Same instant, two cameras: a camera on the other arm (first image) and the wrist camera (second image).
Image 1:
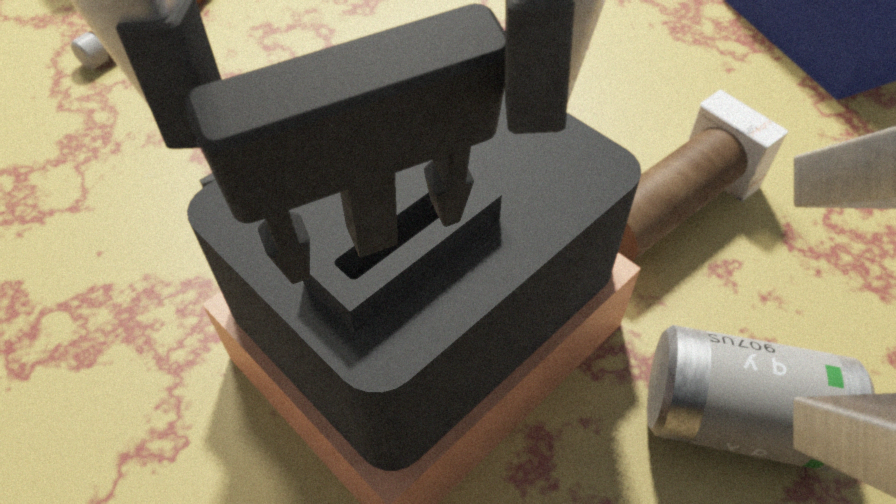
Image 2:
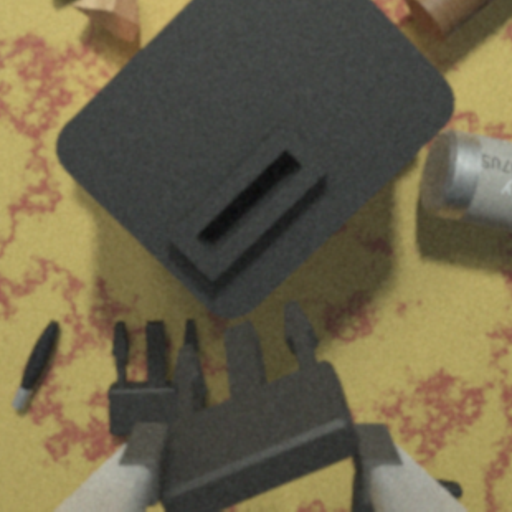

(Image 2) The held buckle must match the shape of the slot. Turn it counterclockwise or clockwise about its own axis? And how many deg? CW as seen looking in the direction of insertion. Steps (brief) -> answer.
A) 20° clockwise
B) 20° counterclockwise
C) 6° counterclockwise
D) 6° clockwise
Across its leading end, its midline runs from x=182, y=358 to x=301, y=308
Matched to the slot, that would run from x=195, y=373 to x=289, y=292
So it's rolled about 20° clockwise
Final answer: B

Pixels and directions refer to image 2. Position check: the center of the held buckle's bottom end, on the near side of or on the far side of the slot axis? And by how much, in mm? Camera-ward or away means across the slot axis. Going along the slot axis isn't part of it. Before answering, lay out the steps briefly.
Image 2: leading end at x=241, y=333, slot at x=249, y=202
Image 1: leading end at x=372, y=236, slot at x=403, y=227
Let g be the gap along the axis, d the offset away from image 2's camera, and s the offset to the right in image 2
s ≈ -5.4 mm
In image 2 it looks 31.7 mm out along the axis: 0.21 g + 0.98 d + 0.06 s = 31.7
In image 1 it looks -1.1 mm out along the axis: 0.64 g - 0.77 d - 0.01 s = -1.1
Solving: g = 29.8 mm, d = 26.3 mm
Final answer: 26.3 mm to the far side

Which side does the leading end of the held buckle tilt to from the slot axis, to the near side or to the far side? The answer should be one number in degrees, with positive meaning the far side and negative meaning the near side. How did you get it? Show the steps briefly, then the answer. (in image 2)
Leading end at x=241, y=333
30 mm back along its center line: x=253, y=419
If it were straight, that would be at x=245, y=390
The difference has a component of 31.0 px to the far side
At about 4.58 px/mm, that's 31.0 / 4.58 = 6.8 mm
Its back end leans asin(6.8 / 30) = 13° that way, so its leading end points to the near side
Final answer: -13

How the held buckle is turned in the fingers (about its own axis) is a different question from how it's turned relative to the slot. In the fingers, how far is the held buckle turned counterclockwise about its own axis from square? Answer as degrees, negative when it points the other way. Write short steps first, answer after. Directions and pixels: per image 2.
Across its leading end, its midline runs from x=182, y=358 to x=301, y=308
Square in the fingers, that would run from x=176, y=337 to x=305, y=330
So it's rolled about 23° counterclockwise
Final answer: 23

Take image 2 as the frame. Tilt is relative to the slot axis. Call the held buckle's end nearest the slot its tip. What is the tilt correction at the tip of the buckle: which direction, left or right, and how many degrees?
Right, 2°

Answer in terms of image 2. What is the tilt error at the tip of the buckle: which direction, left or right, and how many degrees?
Left, 2°
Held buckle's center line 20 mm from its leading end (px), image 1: x=365, y=178
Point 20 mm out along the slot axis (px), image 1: x=397, y=166
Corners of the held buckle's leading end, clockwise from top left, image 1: x=278, y=252, x=447, y=191, x=462, y=221, x=291, y=285
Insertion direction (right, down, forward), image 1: [0.01, 0.61, 0.79]
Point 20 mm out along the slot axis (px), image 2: x=251, y=218
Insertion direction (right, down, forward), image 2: [-0.05, -0.12, 0.99]
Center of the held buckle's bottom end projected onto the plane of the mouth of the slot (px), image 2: x=239, y=293
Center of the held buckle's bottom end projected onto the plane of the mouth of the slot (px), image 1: x=385, y=325
